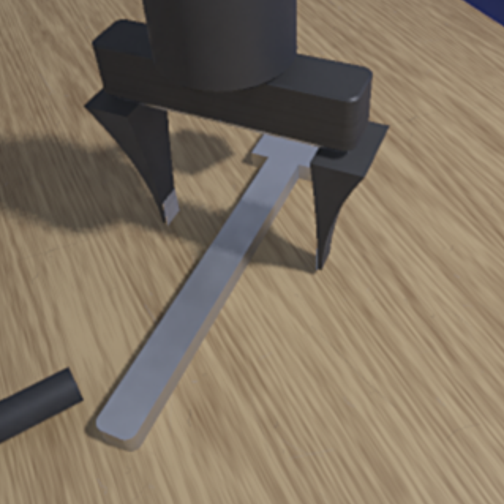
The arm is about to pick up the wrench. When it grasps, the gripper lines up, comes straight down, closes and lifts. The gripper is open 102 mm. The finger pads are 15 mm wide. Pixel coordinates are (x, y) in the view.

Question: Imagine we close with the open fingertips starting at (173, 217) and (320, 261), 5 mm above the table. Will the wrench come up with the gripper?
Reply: Yes
